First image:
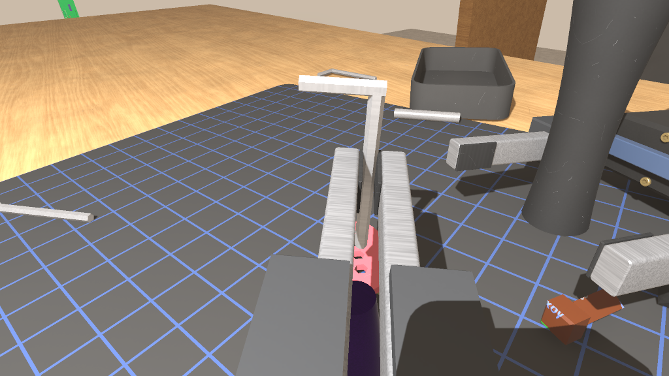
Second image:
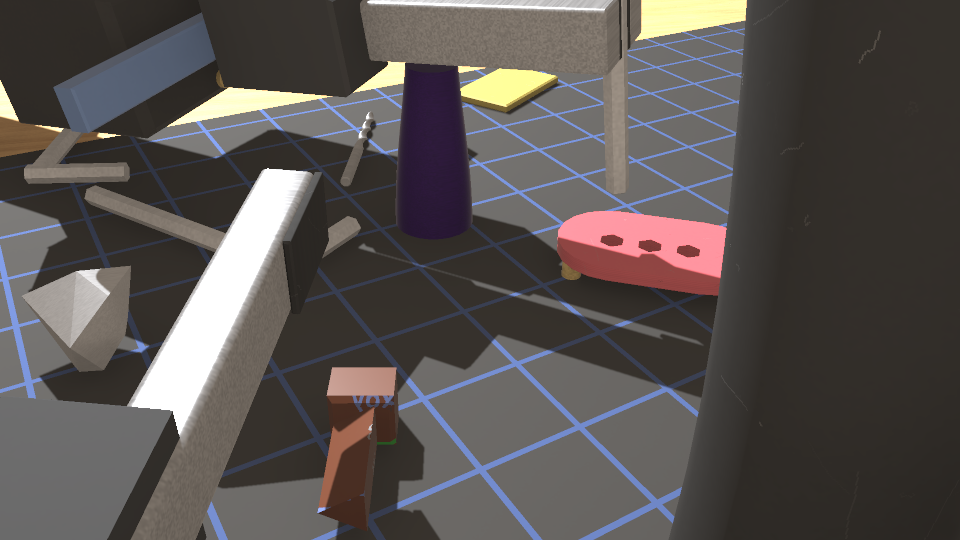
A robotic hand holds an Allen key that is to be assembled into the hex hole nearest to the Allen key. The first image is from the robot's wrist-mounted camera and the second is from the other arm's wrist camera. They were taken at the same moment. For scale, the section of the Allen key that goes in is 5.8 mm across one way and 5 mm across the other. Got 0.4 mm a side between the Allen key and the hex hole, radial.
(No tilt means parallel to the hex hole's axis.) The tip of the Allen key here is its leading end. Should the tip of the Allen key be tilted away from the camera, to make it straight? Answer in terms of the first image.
No
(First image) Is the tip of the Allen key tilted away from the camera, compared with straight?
Yes
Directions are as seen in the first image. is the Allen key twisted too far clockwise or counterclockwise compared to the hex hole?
clockwise
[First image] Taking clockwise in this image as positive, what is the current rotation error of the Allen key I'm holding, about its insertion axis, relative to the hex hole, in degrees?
+10°
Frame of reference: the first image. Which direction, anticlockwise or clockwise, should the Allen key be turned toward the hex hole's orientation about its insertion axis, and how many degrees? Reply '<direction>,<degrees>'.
anticlockwise,10
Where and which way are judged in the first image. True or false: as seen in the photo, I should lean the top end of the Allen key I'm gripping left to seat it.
True
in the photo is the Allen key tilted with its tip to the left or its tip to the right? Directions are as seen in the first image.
left
